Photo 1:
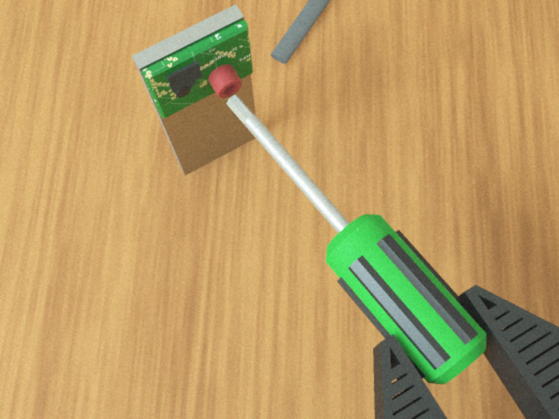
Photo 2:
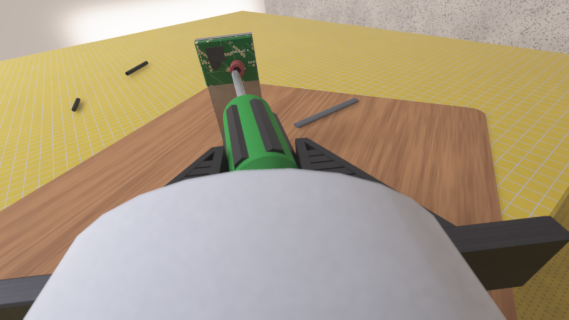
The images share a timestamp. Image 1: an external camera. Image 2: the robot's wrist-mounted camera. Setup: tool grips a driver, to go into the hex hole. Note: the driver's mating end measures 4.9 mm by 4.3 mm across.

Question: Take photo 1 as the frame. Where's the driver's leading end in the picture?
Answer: (231, 99)

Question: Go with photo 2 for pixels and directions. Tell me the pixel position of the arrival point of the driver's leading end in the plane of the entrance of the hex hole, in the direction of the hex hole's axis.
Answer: (235, 71)

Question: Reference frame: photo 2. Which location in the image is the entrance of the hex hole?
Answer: (237, 70)

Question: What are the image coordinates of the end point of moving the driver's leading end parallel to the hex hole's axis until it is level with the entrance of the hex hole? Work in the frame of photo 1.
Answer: (227, 92)

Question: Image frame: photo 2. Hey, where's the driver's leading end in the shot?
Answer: (235, 73)

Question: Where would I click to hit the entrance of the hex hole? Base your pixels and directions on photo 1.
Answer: (230, 89)

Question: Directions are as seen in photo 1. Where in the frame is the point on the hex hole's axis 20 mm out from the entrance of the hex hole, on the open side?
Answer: (259, 137)

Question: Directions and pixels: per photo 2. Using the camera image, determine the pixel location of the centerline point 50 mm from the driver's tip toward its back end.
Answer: (244, 106)

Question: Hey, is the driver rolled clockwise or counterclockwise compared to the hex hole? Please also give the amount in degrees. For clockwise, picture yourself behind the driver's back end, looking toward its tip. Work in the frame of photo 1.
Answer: Hard to tell from this view: probably between 24 degrees clockwise and 7 degrees counterclockwise. I'd look again from closer, or from another side.

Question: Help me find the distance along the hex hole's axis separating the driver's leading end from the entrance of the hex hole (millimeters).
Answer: 3 mm

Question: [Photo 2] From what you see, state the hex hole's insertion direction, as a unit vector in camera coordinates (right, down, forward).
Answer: [-0.09, -0.61, 0.79]

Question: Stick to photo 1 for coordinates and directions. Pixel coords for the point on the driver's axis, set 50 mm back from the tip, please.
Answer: (328, 210)

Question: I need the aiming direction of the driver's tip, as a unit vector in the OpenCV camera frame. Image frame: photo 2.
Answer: [-0.24, -0.58, 0.77]

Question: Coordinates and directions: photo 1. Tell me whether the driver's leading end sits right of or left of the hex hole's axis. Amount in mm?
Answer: left, 1 mm

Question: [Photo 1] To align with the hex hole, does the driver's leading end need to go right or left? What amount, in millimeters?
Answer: right, 1 mm

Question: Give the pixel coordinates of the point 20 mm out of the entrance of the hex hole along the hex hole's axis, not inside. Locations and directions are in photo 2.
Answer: (235, 82)
